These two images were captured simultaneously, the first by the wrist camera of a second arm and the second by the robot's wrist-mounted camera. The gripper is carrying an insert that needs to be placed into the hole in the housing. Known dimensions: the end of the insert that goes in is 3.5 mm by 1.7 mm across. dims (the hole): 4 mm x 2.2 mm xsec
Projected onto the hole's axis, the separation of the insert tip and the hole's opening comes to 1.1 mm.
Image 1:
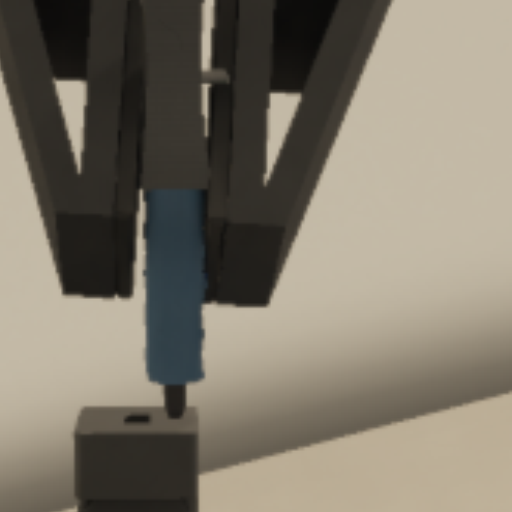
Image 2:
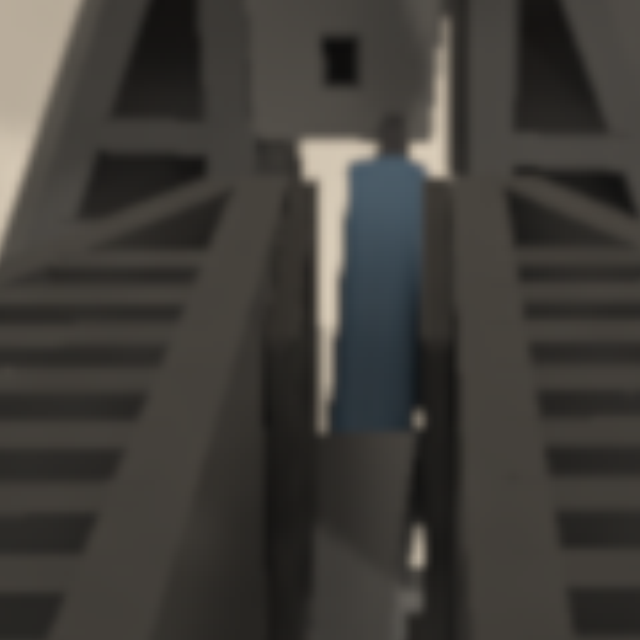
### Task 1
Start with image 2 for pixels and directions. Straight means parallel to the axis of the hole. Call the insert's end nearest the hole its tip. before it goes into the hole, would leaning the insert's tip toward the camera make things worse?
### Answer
yes

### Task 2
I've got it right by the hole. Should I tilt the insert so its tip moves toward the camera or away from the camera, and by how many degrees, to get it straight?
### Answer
Tip away from the camera, 16°

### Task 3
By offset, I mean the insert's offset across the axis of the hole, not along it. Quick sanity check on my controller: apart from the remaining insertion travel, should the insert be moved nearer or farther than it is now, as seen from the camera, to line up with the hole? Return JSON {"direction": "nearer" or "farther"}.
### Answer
{"direction": "nearer"}

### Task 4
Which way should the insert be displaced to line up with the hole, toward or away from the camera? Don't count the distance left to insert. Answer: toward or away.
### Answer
toward
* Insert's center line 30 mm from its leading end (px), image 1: (172, 59)
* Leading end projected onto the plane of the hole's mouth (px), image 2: (397, 110)

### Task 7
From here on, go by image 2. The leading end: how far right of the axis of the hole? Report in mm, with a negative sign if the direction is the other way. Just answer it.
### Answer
3

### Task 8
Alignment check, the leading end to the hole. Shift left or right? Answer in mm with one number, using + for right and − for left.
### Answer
-3
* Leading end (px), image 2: (396, 123)
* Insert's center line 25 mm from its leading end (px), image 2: (365, 532)
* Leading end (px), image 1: (174, 414)
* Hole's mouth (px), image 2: (341, 61)

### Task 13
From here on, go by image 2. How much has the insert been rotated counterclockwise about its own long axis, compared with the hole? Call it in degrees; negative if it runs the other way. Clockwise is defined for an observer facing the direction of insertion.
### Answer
4
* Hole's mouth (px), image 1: (137, 419)
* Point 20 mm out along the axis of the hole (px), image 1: (135, 183)
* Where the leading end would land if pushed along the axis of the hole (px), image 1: (174, 427)

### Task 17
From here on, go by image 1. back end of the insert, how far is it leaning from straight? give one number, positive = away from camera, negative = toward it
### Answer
-16°

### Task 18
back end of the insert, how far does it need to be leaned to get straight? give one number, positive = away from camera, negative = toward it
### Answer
+16°

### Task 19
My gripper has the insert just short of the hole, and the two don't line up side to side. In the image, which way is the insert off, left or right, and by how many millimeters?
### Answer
Right, 3 mm

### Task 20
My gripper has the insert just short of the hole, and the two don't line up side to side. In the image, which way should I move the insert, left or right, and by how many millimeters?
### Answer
Left, 3 mm
